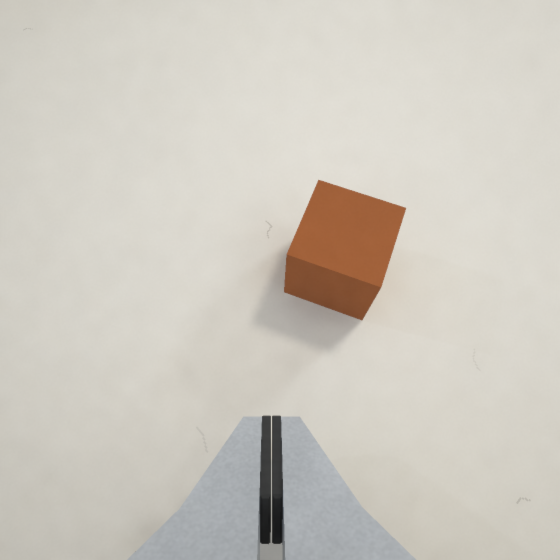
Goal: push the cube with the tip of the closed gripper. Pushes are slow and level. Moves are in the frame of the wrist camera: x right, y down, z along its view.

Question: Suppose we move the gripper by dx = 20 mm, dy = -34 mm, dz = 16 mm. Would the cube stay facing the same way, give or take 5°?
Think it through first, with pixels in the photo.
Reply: The push goes from (271, 436) to (349, 285).
In the photo, it goes mostly up.
The center of mass is at (341, 252).
The push's line passes right of the center of mass.
Pushing up, right of the center of mass, turns it counterclockwise.
Answer: No

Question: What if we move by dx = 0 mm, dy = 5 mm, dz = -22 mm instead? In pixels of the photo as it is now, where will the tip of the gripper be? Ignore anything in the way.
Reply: (270, 509)
